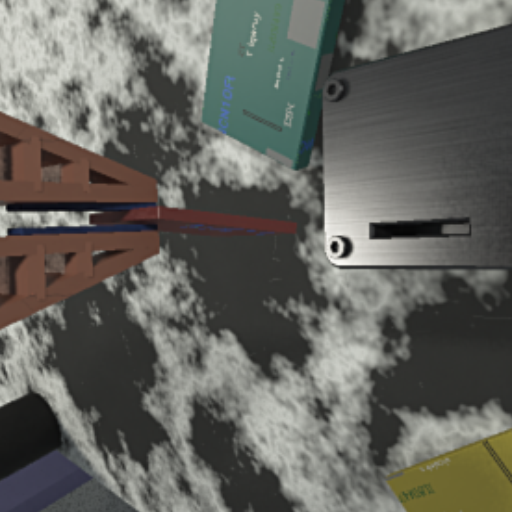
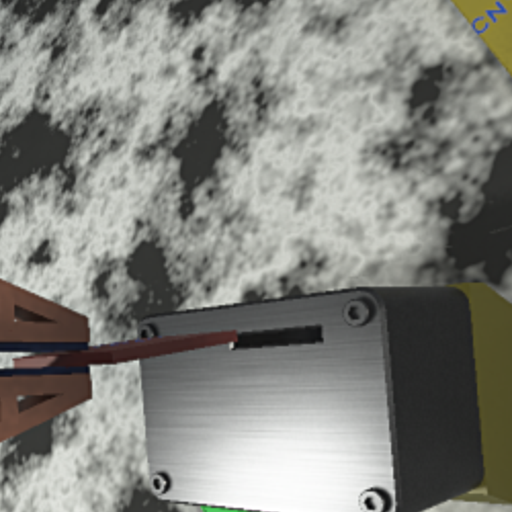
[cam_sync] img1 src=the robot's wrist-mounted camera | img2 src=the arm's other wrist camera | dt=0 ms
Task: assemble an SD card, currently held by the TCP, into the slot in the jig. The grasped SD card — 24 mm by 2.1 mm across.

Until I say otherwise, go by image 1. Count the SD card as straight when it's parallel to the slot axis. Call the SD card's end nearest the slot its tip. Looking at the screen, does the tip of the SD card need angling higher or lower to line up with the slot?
Higher
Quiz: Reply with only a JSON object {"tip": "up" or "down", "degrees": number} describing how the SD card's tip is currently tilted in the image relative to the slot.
{"tip": "down", "degrees": 3.2}
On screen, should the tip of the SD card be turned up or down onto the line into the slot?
up
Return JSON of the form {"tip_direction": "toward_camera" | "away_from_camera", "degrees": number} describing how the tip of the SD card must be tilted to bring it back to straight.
{"tip_direction": "away_from_camera", "degrees": 2.8}
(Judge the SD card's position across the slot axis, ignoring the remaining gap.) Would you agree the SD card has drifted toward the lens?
No
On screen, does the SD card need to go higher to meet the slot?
Yes
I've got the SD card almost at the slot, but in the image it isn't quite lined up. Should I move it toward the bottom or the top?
top
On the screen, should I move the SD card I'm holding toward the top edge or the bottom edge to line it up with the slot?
top
